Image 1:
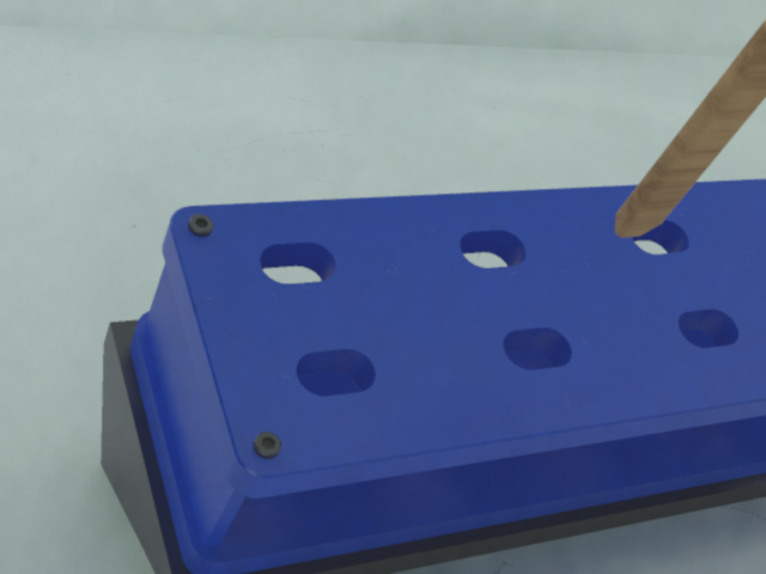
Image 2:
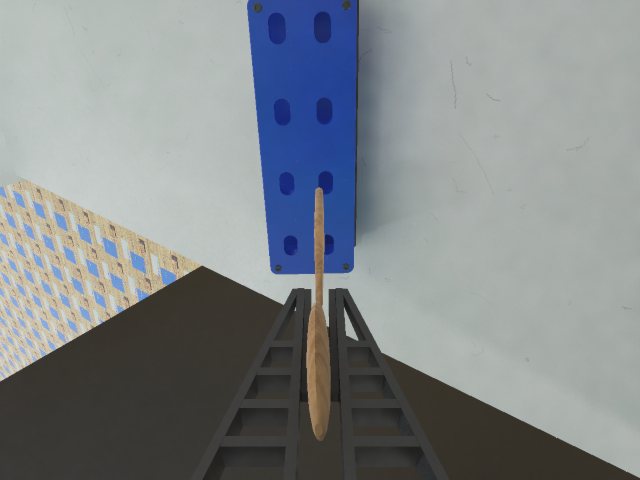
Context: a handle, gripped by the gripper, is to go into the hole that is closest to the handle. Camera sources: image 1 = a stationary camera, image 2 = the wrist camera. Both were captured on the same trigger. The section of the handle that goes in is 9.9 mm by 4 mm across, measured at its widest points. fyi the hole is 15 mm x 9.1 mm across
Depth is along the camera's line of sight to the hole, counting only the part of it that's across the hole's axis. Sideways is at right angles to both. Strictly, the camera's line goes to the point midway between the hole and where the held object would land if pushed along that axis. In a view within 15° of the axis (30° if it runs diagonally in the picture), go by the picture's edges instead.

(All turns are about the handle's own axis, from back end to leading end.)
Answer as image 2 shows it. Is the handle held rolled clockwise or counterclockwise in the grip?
Counterclockwise
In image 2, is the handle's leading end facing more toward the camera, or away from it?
Away
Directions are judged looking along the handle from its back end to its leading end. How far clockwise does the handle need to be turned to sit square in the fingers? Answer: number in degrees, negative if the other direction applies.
4
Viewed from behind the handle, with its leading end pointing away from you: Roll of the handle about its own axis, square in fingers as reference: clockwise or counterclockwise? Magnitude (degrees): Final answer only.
Counterclockwise, 4°
